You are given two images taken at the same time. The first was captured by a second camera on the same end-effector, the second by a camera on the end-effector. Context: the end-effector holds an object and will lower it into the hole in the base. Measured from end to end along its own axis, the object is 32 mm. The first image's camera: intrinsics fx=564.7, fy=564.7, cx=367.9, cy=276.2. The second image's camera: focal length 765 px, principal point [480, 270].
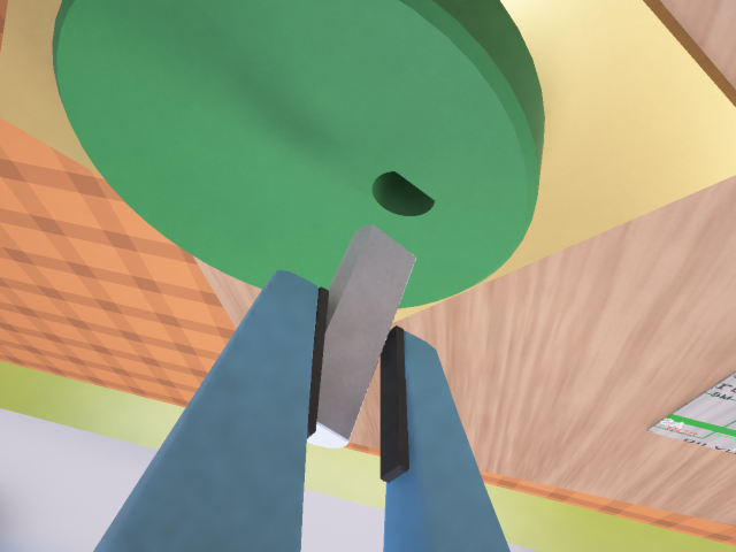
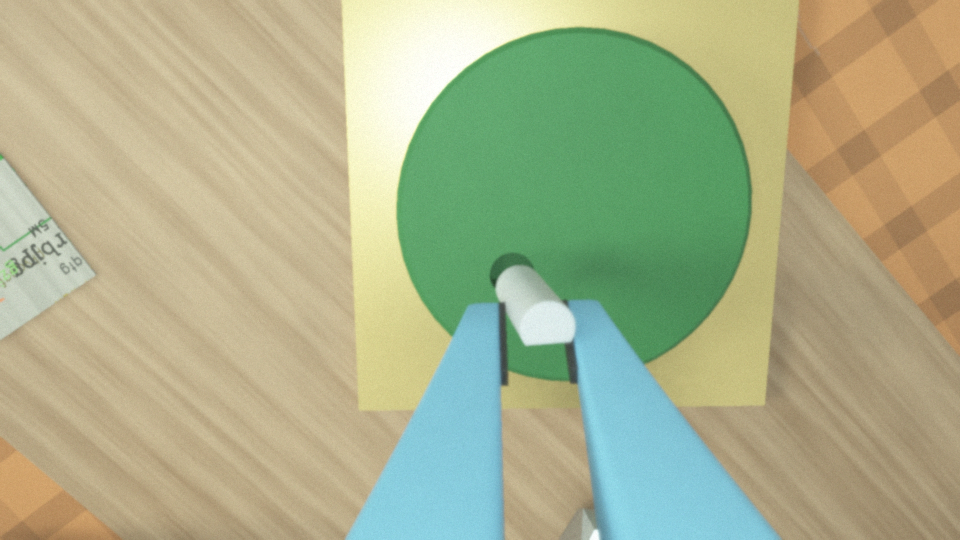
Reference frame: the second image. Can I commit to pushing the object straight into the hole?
Not yet. Swing the object's rear end 6° left, pivoting on its tip. Turn it 2° clockwise, as seen from its rear end. Move the object 0.7 mm left. Then push it straight in.
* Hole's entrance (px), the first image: [403, 194]
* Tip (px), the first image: [384, 247]
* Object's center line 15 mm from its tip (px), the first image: [353, 323]
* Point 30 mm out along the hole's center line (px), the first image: [359, 347]
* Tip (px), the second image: [518, 287]
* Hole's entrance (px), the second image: [512, 274]
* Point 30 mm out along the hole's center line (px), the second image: [522, 308]
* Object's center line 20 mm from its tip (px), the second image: [536, 311]
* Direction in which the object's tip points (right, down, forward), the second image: [-0.13, -0.22, 0.97]
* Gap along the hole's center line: 12.2 mm
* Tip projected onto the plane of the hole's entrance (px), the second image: [515, 275]
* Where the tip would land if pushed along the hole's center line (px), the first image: [400, 192]
